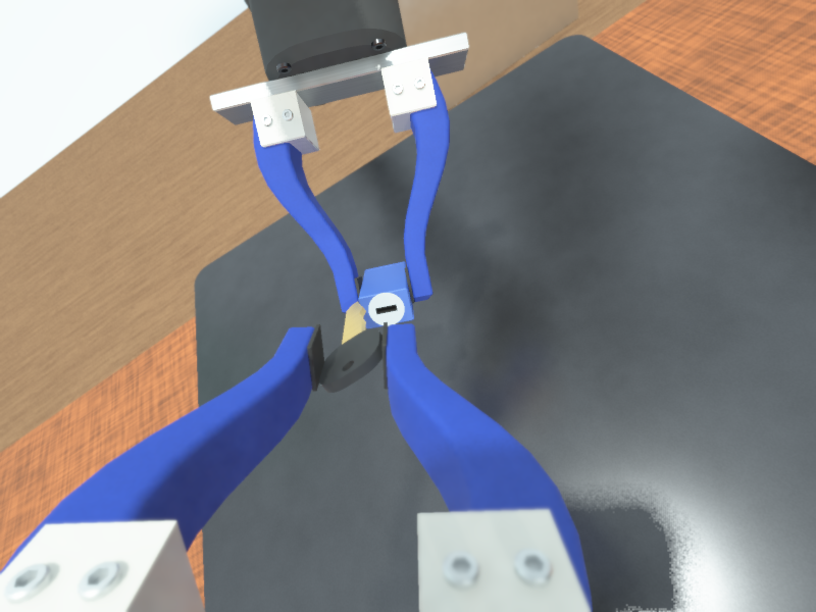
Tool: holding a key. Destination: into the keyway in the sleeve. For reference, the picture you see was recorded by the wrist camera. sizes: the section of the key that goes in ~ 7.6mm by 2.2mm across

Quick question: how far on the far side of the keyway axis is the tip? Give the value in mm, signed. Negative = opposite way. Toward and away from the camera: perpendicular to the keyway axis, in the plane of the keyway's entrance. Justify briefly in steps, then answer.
Tip at (356, 304), keyway at (386, 309)
Gap along the axis ≈ 0.2 mm
Pushed straight in, it lands at (356, 304)
Its miss has a component of 0.6 px nearer to the camera
Scale that way ≈ 2.45 px/mm
Offset = 0.6 / 2.45 = 0.2 mm
Answer: -0.2
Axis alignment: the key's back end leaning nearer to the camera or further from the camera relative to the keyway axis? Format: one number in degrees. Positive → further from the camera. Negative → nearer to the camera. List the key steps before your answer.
Tip at (356, 304)
50 mm back along its center line: (350, 375)
If it were straight, that would be at (340, 377)
The difference has a component of 3.2 px nearer to the camera
At about 3.25 px/mm, that's 3.2 / 3.25 = 1.0 mm
Its back end leans asin(1.0 / 50) = 1° that way, so its tip points further from the camera
Answer: -1
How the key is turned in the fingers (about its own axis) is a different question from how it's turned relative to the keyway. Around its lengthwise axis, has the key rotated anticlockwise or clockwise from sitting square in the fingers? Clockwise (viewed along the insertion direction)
Anticlockwise
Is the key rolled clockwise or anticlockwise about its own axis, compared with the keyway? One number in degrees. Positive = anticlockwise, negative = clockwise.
21
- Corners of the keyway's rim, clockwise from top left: (375, 308), (396, 304), (397, 310), (376, 314)
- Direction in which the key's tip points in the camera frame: [-0.07, -0.37, 0.93]
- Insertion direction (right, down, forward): [-0.01, -0.38, 0.93]
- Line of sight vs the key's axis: 22°
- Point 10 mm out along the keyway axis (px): (385, 320)
